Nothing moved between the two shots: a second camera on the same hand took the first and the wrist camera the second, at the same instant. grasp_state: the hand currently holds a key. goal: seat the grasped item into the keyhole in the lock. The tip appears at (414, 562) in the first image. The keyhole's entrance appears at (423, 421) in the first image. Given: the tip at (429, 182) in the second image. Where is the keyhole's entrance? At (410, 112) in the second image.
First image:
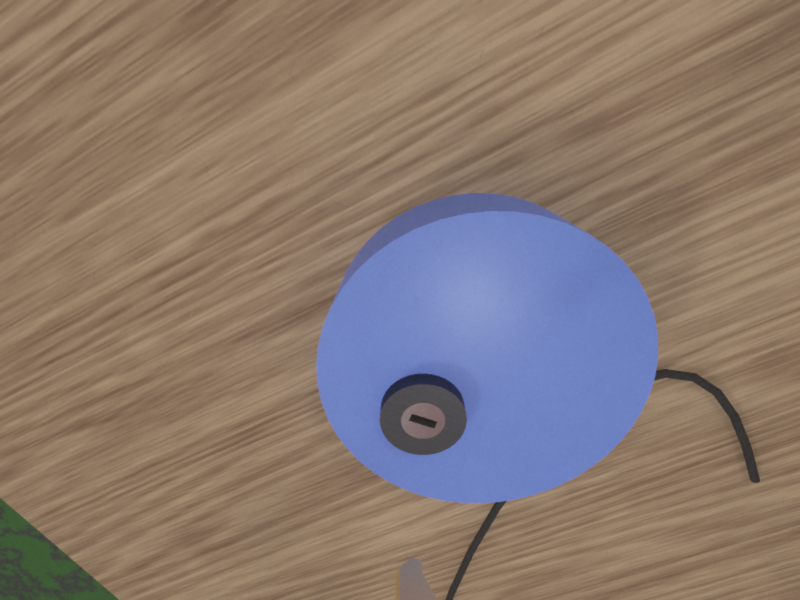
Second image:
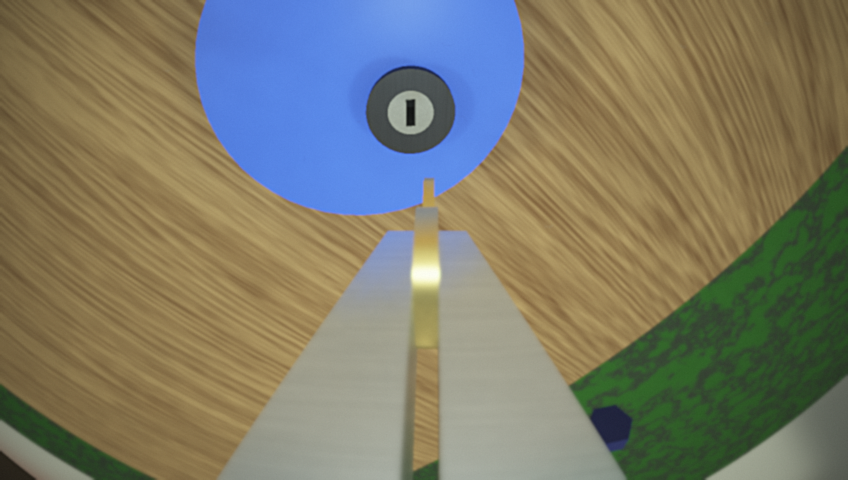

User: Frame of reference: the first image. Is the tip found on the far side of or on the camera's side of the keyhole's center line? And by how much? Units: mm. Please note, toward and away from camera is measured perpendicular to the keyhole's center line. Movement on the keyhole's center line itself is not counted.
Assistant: Far side, 2.2 mm
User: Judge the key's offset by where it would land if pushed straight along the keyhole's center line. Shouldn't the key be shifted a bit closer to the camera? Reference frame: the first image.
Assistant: Yes
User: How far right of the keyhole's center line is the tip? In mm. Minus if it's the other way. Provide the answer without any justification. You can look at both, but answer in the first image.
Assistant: -3.3
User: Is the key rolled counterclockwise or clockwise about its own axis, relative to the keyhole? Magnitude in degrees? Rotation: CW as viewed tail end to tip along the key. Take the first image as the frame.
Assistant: Counterclockwise, 1 degree
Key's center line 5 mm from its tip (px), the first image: (415, 584)
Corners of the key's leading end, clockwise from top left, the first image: (411, 557), (421, 560), (418, 566), (408, 564)
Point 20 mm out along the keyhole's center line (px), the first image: (425, 469)
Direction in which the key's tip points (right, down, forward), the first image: [-0.01, -0.33, 0.94]
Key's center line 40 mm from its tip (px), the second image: (426, 317)
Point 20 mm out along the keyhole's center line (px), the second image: (411, 134)
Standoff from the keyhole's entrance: 44.5 mm
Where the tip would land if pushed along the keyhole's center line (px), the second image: (421, 119)
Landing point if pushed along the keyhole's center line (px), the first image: (413, 427)
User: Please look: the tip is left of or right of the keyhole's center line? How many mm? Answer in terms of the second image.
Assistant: Right, 3.2 mm
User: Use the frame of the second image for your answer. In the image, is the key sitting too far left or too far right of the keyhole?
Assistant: Right
